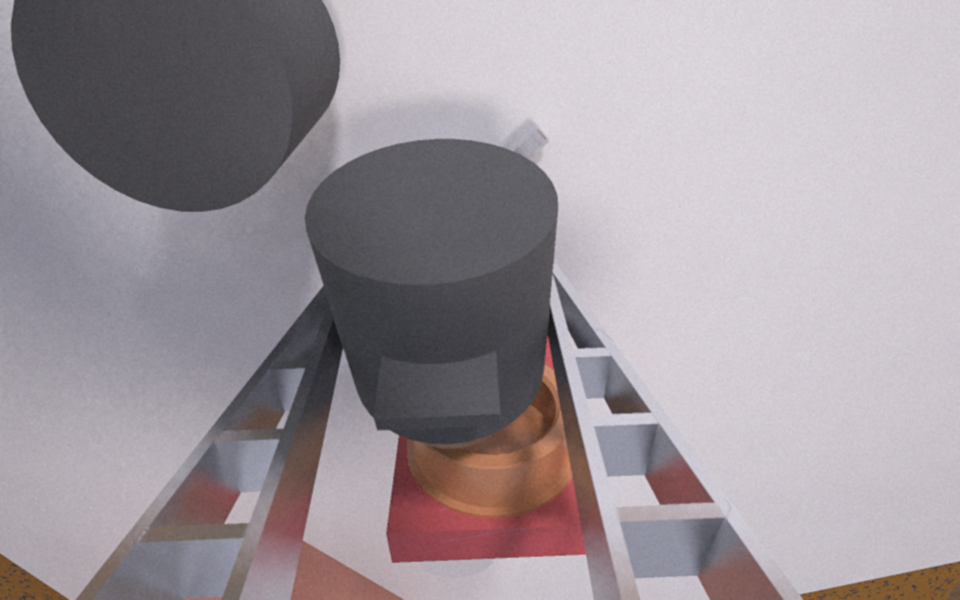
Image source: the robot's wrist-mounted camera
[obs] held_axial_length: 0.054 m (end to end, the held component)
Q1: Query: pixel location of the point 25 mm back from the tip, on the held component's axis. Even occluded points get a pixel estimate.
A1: (445, 320)
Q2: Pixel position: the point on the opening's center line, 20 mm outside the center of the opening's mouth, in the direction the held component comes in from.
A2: (490, 334)
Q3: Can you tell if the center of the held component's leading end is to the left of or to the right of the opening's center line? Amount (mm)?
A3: 9.2 mm left
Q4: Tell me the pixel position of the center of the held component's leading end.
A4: (453, 393)
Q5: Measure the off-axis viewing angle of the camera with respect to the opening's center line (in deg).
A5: 46
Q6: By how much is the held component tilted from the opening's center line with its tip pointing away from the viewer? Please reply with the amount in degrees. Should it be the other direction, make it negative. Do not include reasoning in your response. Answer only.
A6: 11
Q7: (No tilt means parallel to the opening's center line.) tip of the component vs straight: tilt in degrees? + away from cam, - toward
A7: +11°
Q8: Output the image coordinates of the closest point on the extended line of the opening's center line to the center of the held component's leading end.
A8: (491, 389)
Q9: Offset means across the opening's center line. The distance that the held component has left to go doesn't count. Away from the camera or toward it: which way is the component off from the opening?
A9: toward
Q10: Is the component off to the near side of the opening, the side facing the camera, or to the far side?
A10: near
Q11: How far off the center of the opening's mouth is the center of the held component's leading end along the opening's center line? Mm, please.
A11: 4.0 mm
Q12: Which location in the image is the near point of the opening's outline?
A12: (496, 451)
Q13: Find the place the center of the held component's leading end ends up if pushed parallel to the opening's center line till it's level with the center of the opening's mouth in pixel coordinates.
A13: (453, 405)
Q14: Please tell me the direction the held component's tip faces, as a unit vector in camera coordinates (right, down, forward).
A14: [0.03, 0.71, 0.70]
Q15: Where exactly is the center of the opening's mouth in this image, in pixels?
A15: (492, 401)
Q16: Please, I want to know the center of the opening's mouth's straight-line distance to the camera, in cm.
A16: 13.3 cm
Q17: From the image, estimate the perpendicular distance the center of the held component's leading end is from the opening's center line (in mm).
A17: 9.2
